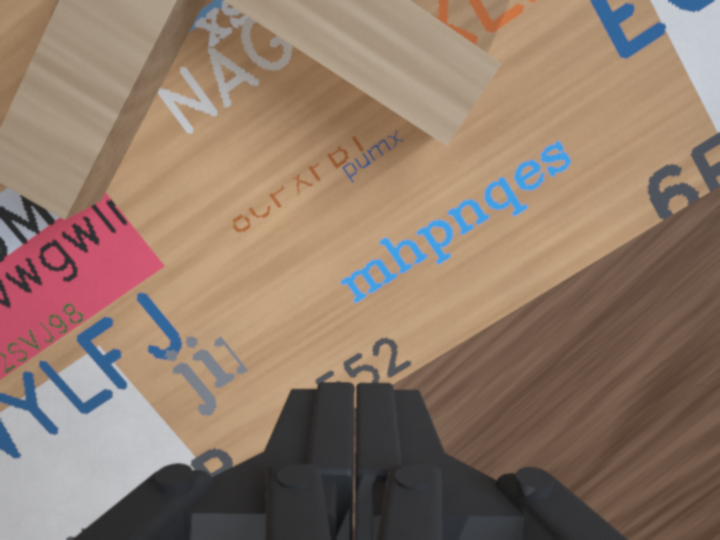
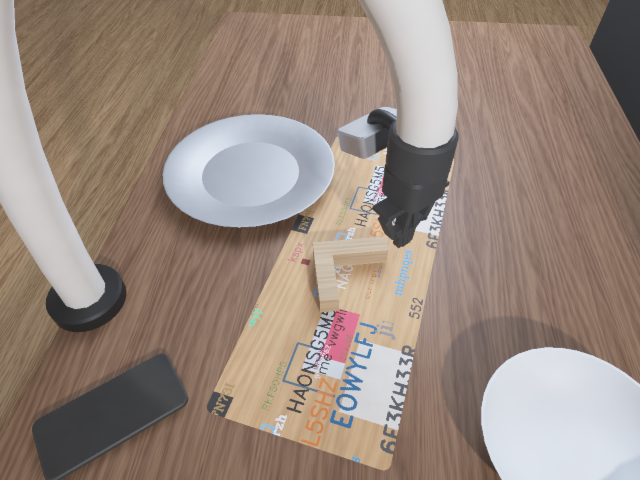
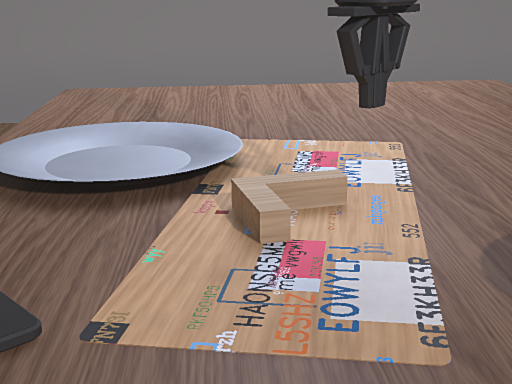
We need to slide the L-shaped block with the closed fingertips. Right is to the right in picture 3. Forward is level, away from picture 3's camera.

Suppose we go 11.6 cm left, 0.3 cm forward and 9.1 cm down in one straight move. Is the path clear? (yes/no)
no
